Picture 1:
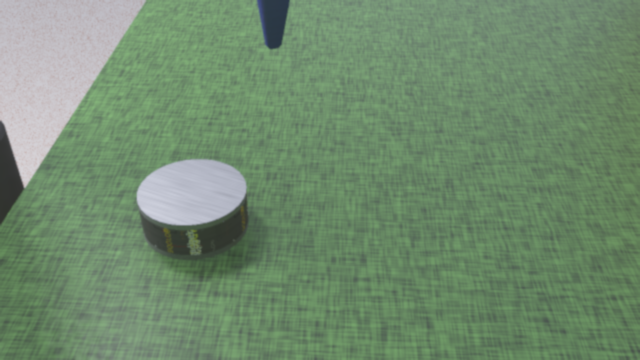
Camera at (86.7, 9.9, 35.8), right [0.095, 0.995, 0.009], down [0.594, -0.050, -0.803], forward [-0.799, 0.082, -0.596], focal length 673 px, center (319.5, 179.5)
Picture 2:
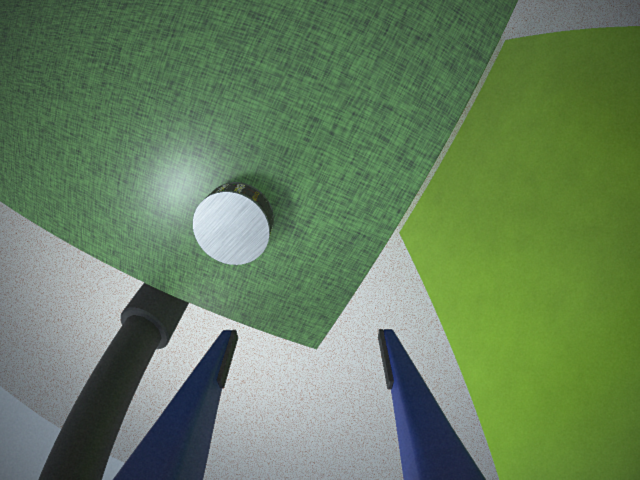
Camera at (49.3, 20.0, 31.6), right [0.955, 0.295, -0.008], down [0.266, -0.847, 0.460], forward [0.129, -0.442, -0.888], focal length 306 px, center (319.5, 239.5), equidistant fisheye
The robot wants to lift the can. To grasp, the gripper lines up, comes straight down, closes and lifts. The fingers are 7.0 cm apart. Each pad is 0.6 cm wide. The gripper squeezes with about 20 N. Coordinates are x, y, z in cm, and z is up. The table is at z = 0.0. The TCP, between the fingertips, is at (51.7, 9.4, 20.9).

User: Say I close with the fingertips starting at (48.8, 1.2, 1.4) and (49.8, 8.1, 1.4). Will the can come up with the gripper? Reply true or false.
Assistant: false
